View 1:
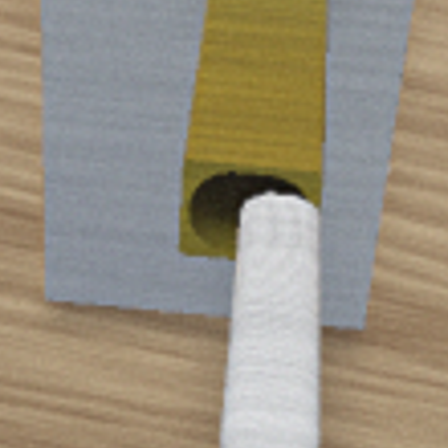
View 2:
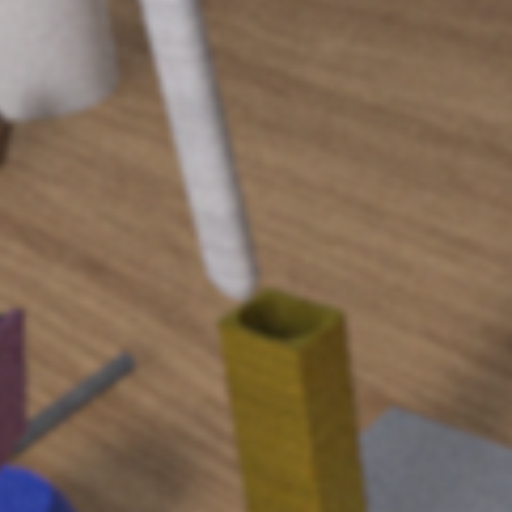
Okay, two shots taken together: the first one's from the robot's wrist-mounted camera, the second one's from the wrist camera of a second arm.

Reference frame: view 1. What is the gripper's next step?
Tilt the held fork handle's back end 5 deg away from the viewer, pivoting on its leading end. Move the held fork handle 4.4 mm to the left and 5.7 mm away from the viewer. Then slide it straight in.
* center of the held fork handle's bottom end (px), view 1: [280, 207]
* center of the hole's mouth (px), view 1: [249, 214]
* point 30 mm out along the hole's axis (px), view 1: [239, 328]
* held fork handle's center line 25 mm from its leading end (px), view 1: [276, 288]
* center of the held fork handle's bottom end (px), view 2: [238, 291]
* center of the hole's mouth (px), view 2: [280, 317]
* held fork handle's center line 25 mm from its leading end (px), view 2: [211, 176]
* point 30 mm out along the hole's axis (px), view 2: [261, 175]
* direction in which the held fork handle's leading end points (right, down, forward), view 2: [0.14, 0.89, 0.43]
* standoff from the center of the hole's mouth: 7.7 mm
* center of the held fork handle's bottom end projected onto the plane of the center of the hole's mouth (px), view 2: [243, 326]
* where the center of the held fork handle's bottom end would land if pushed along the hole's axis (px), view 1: [282, 180]

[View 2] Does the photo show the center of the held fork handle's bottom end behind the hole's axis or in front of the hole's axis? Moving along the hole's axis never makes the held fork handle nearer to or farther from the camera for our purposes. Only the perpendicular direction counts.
in front
